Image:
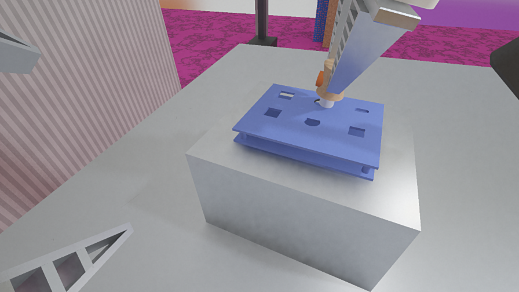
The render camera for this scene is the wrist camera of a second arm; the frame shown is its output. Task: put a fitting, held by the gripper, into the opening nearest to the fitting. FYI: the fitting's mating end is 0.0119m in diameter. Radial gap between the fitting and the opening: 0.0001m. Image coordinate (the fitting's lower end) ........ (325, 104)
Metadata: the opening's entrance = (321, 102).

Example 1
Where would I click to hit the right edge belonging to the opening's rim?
(328, 103)

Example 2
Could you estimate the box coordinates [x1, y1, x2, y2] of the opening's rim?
[314, 98, 328, 106]

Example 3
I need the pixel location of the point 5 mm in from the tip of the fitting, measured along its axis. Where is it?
(327, 99)

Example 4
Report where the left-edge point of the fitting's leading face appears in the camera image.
(319, 102)

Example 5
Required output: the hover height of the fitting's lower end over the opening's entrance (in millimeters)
0.9 mm

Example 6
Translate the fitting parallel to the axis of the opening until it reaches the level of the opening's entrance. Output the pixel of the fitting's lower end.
(325, 105)

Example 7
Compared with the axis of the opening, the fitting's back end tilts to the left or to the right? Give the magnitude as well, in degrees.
right, 7°

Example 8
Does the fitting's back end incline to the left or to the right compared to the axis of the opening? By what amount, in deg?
right, 7°

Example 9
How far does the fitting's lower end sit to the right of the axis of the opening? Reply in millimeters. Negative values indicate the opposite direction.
3.8

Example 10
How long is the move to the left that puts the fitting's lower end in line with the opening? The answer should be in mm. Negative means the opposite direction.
3.8

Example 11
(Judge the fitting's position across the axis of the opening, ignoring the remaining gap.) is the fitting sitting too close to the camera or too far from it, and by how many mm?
too close to the camera, 3.5 mm
